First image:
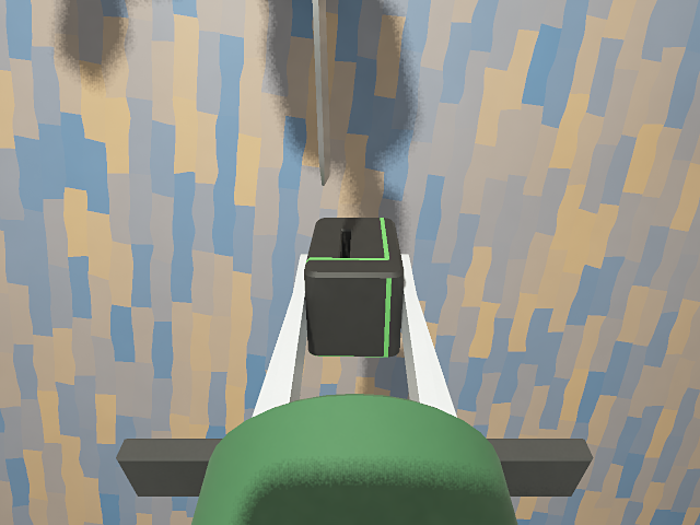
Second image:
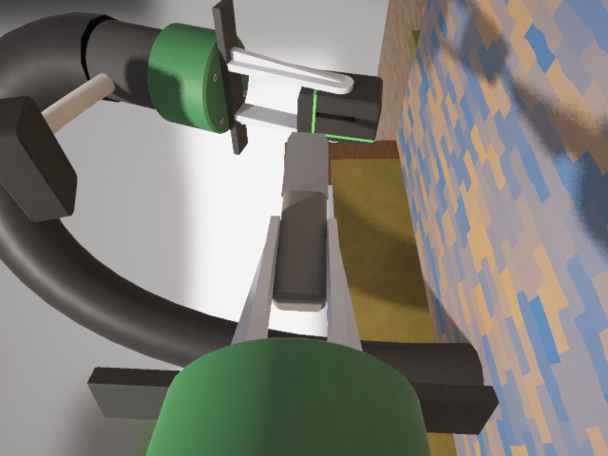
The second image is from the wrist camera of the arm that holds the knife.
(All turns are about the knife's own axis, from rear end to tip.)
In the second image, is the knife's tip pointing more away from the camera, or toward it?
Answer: Away
